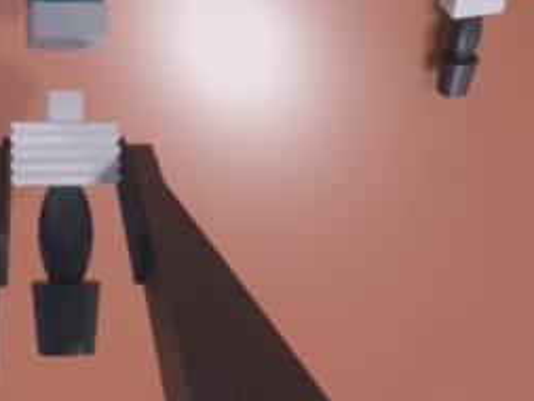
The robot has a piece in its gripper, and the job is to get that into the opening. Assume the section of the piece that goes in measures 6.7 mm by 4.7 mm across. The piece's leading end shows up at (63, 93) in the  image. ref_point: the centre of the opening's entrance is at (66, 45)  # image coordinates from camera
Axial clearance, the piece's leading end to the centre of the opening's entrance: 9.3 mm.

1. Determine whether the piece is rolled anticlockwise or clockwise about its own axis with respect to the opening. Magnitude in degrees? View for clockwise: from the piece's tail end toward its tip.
6° anticlockwise
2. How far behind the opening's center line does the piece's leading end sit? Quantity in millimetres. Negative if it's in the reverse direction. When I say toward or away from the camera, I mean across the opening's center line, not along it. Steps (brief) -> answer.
Tip at (63, 93), opening at (66, 45)
Gap along the axis ≈ 9.3 mm
Pushed straight in, it lands at (63, 40)
Its miss has a component of 4.3 px toward the viewer
Scale that way ≈ 1.0 px/mm
Offset = 4.3 / 1.0 = 4.3 mm
Answer: -4.3
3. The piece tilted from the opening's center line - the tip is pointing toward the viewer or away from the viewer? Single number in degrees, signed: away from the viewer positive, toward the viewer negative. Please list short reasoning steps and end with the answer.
If it were straight, the piece would be seen about 83° from end-on
It's seen about 83° from end-on
Its tail end leans 83 - 83 = 0°
Answer: 0
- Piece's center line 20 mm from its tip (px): (65, 207)
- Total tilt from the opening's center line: 0°
